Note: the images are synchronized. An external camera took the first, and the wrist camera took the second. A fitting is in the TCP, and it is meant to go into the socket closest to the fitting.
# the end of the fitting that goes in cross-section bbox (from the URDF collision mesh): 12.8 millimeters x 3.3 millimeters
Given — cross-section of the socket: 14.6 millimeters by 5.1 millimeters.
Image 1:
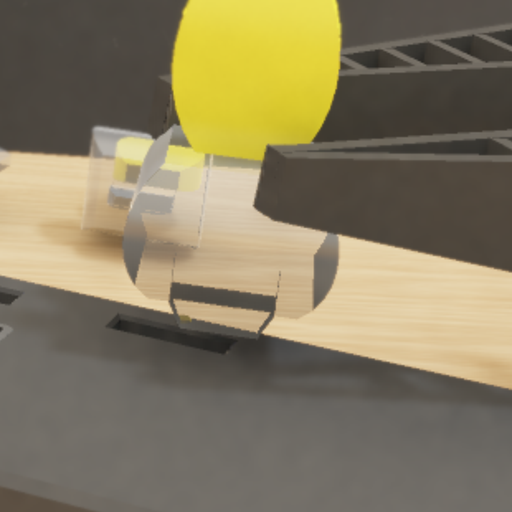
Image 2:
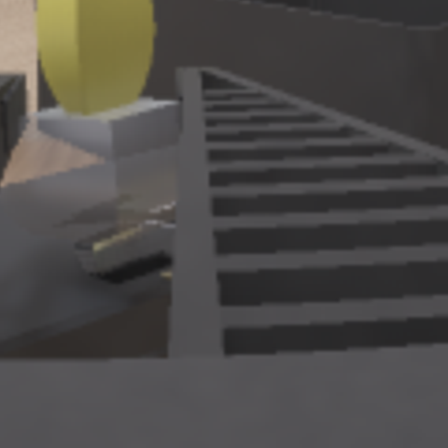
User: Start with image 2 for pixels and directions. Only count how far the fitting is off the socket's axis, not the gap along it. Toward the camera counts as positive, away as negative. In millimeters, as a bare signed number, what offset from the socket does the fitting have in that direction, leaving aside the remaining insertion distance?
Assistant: 4

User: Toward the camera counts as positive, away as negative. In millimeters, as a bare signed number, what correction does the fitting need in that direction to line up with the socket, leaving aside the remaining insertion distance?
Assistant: -4

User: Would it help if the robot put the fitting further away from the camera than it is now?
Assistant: Yes

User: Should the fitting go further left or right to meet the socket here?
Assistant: right

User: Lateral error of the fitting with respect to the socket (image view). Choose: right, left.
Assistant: Left

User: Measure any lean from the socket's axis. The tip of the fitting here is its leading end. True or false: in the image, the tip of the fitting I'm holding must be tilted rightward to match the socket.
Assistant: False

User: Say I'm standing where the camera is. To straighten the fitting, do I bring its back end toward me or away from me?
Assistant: Toward

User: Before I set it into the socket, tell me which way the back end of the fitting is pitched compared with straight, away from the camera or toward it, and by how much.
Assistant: Away from the camera by 2.9°
